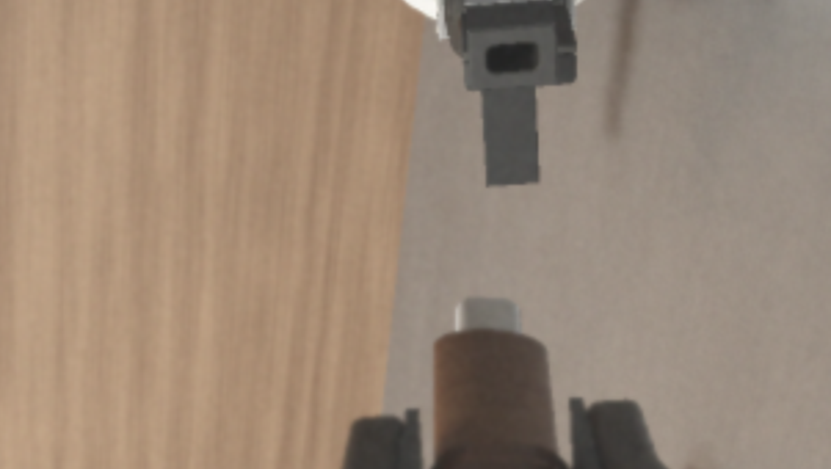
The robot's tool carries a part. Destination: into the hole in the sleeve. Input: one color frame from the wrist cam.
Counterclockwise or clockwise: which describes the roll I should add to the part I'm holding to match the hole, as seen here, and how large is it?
Counterclockwise, 9°.
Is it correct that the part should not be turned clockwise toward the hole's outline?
Yes
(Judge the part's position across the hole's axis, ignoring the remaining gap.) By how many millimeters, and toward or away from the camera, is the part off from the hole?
4.3 mm away from the camera.
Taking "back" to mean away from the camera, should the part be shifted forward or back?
forward
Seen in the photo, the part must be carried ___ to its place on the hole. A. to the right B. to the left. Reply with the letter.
A
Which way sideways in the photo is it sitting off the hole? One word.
left
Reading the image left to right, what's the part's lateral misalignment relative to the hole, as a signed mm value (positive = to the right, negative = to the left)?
-5.9 mm
